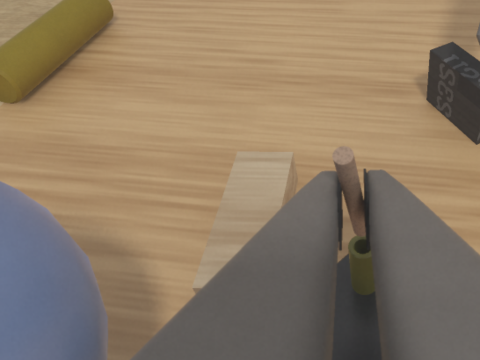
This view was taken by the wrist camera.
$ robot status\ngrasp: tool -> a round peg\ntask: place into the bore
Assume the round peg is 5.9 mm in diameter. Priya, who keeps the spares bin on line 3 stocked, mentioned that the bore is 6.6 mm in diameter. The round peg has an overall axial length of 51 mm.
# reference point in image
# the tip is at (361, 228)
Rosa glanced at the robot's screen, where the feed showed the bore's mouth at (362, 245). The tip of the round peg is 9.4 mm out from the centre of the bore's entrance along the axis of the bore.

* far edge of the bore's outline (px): (362, 238)
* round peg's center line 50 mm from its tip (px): (343, 157)
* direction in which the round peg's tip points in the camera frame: [0.12, 0.56, 0.82]
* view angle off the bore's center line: 35 deg
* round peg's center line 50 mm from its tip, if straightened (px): (355, 124)
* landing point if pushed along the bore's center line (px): (362, 244)
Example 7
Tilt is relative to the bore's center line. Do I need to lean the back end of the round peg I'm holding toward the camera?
No.
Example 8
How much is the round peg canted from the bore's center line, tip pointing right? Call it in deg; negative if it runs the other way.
4
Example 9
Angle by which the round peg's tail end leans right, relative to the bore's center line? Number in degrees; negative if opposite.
-4
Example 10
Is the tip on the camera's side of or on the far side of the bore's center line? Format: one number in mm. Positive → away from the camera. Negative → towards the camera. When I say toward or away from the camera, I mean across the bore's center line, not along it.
1
